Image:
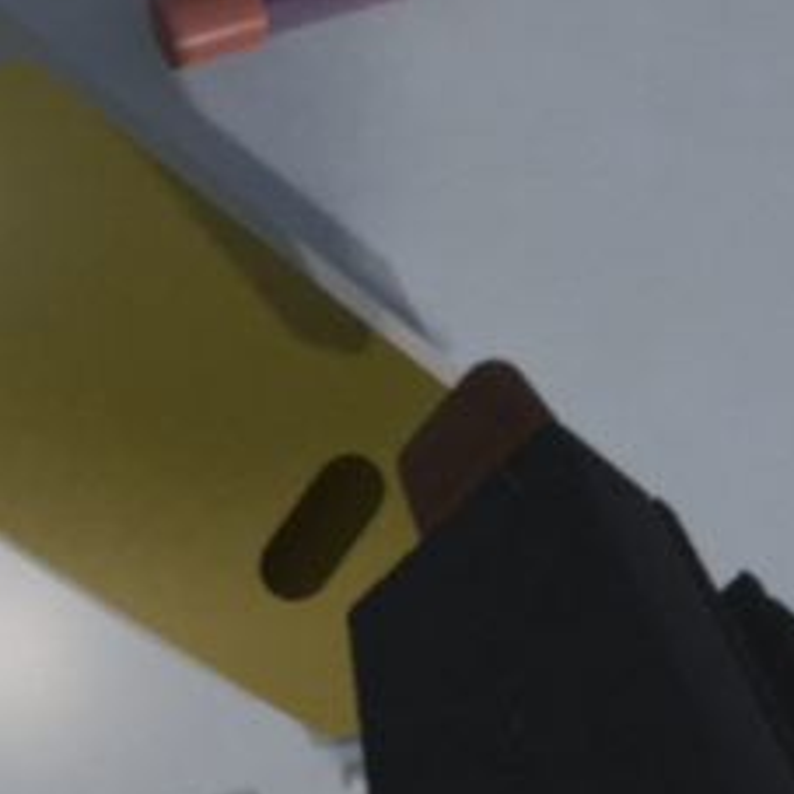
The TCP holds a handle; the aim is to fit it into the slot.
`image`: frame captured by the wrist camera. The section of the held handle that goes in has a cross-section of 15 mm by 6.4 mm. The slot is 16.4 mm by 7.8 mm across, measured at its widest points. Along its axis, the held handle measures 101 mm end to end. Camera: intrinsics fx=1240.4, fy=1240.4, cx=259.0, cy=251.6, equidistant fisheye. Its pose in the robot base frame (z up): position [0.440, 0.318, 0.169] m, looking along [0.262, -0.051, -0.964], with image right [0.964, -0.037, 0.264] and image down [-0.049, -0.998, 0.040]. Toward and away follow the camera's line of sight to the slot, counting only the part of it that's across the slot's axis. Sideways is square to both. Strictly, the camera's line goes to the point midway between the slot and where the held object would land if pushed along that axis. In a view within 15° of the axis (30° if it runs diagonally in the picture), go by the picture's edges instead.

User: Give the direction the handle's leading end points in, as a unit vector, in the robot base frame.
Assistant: [0.25, 0.13, -0.96]
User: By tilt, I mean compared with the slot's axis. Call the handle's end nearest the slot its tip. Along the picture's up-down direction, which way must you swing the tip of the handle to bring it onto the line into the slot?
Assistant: Downward
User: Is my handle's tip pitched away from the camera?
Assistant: Yes.
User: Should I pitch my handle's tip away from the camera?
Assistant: No.
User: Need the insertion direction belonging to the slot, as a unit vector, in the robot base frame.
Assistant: [0.00, 0.00, -1.00]
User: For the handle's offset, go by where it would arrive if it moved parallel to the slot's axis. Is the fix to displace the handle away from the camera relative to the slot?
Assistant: No
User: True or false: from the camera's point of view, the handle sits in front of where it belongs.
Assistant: False
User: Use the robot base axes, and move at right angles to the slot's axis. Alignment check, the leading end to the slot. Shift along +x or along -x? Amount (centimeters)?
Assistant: 1.09 cm -x
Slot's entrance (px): [323, 528]
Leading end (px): [454, 415]
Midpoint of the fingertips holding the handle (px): [605, 631]
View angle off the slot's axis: 24°
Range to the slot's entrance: 12.2 cm
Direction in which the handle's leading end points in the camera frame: [-0.02, -0.19, 0.98]
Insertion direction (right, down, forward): [-0.26, -0.04, 0.96]
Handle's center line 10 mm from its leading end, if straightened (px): [501, 434]
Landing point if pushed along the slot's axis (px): [424, 403]
